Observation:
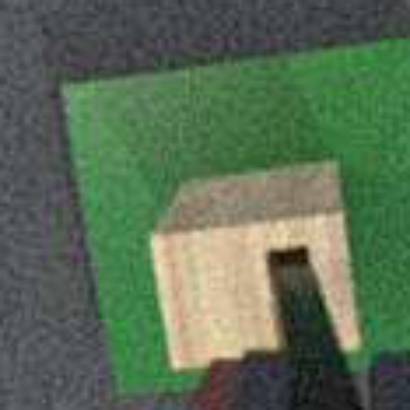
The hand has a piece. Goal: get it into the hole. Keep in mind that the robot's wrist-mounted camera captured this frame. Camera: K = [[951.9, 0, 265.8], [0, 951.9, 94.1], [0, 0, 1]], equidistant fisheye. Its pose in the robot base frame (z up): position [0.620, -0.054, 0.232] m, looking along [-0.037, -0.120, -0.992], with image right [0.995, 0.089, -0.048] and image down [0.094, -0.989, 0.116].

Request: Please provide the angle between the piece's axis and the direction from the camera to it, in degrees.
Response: 15.9 deg
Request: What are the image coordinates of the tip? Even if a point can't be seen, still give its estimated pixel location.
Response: [292, 286]
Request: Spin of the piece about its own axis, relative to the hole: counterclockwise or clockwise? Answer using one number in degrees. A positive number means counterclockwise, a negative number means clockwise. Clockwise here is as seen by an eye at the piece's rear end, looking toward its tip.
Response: -7.6
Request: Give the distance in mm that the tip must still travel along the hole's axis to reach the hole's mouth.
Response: 13 mm
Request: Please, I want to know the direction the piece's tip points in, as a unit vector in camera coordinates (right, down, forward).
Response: [-0.04, -0.07, 1.00]
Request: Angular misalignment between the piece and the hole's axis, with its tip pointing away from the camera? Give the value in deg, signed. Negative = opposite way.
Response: 3.2
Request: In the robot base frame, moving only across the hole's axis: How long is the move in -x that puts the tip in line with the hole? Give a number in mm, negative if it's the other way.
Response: 1
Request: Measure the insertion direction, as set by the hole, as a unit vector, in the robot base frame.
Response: [0.00, 0.00, -1.00]
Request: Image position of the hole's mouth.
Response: [289, 268]
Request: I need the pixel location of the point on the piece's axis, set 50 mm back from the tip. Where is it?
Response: [318, 391]
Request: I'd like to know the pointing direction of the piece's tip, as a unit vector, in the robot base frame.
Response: [-0.08, -0.06, -0.99]
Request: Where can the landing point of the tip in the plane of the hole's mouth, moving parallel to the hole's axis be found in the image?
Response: [293, 265]
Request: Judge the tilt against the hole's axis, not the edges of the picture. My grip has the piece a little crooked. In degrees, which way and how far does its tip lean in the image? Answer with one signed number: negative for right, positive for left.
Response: 4.8°
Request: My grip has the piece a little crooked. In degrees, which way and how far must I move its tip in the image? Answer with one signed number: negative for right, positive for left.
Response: -4.8°
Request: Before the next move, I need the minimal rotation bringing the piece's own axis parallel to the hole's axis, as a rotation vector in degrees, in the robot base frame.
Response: [3, -5, 0]
